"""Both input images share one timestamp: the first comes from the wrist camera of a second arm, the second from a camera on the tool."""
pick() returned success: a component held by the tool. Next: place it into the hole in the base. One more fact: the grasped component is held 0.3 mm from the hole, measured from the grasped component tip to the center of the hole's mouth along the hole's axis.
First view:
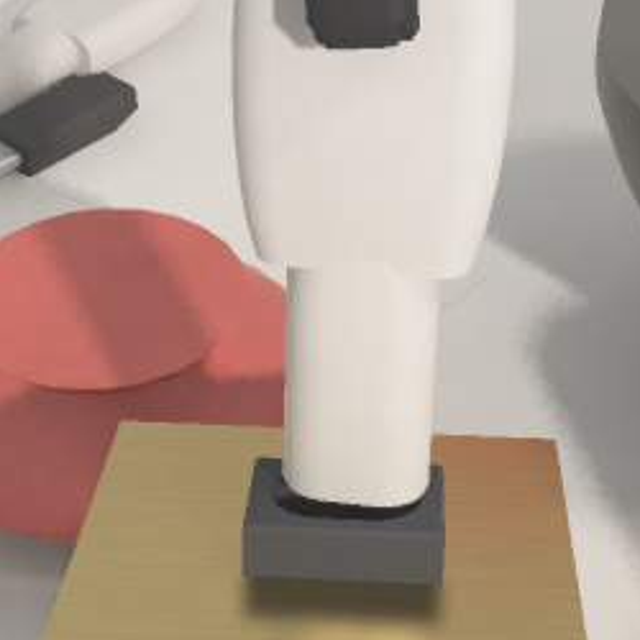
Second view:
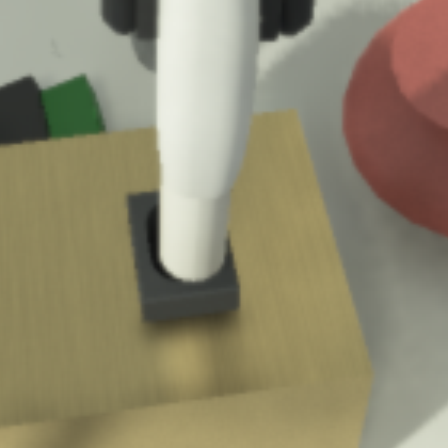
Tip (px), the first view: (355, 482)
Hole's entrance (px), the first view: (346, 493)
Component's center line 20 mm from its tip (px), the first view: (363, 265)
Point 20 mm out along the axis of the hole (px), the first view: (351, 279)
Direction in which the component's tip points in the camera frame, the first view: [-0.02, 0.92, 0.39]
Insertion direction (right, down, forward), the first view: [-0.01, 0.90, 0.43]
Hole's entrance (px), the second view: (181, 238)
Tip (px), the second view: (191, 240)
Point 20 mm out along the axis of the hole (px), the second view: (177, 138)
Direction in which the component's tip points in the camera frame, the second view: [-0.01, 0.68, 0.73]
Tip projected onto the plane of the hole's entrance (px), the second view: (191, 241)
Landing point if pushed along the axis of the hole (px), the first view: (355, 486)

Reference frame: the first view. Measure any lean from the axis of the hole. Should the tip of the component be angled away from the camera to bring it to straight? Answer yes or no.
yes

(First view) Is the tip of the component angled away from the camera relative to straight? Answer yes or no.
no

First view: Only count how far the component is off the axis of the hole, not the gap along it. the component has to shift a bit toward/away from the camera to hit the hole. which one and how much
toward, 1.3 mm

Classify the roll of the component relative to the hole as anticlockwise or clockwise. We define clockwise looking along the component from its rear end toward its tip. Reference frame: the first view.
Clockwise

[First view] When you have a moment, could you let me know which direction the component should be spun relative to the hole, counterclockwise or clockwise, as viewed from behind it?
Counterclockwise

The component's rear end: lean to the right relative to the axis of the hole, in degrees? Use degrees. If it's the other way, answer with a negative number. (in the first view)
1
